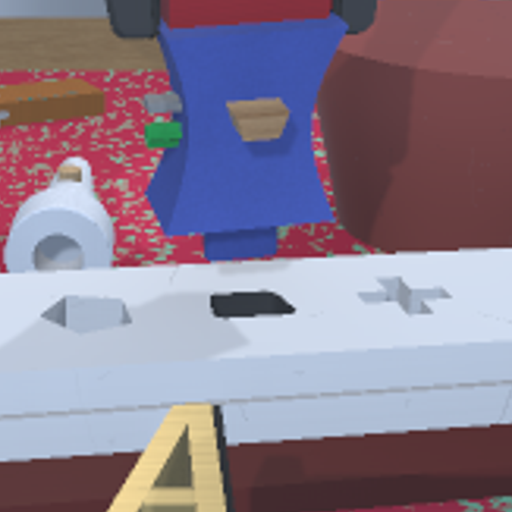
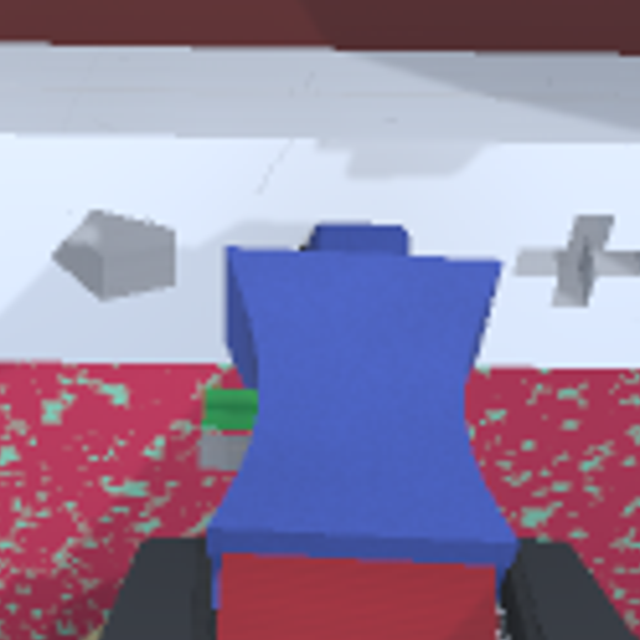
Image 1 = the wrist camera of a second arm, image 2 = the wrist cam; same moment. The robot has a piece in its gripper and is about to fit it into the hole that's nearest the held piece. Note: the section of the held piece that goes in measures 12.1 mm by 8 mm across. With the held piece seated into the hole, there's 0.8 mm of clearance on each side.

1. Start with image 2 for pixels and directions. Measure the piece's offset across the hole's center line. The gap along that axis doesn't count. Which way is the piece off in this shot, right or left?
It's off to the right.
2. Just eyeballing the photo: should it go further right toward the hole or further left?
It should go further left.
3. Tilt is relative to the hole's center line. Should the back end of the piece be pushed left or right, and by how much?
Right, 4°
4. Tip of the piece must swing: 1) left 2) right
1
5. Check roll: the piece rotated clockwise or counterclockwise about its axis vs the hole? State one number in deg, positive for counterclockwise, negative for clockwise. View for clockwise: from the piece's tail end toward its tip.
0
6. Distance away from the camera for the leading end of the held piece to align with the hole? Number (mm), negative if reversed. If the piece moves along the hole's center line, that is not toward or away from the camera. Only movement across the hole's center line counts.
8.4
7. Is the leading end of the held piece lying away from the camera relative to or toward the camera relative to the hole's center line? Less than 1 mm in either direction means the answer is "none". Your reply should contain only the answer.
toward
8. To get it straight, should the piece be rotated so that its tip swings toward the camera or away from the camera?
Away from the camera
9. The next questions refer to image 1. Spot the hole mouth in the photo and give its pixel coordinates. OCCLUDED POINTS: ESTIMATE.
(249, 304)
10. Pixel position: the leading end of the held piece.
(236, 248)
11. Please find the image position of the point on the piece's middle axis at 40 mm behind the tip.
(243, 14)
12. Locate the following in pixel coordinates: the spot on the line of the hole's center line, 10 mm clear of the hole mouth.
(252, 246)
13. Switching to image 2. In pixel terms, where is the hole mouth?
(351, 260)
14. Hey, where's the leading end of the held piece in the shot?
(358, 246)
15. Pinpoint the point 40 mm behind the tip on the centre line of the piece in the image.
(354, 580)
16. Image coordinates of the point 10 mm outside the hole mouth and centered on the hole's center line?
(355, 325)
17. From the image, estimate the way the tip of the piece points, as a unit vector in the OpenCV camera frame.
[0.04, -0.86, 0.50]
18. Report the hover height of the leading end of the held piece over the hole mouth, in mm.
6.3 mm
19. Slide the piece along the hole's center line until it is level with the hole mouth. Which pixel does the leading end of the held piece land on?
(355, 205)
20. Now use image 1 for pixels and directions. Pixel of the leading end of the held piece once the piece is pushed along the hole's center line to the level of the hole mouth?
(234, 283)
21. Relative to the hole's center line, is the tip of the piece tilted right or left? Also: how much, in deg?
right, 1°
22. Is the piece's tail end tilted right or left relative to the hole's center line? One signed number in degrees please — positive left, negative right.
1
